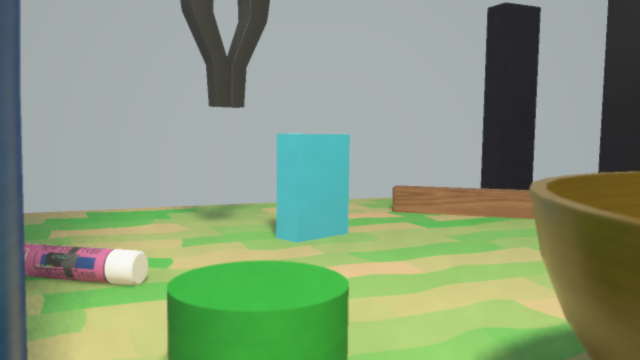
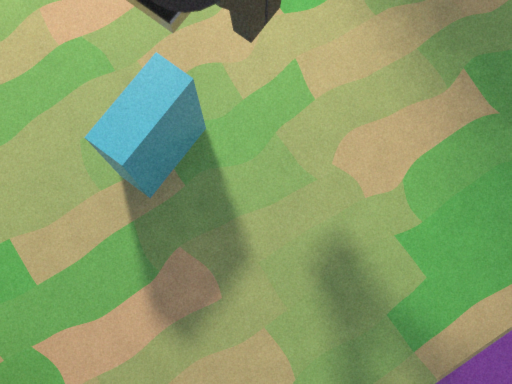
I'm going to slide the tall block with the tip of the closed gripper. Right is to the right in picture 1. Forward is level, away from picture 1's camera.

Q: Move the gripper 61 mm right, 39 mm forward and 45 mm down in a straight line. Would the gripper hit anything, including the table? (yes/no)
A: yes
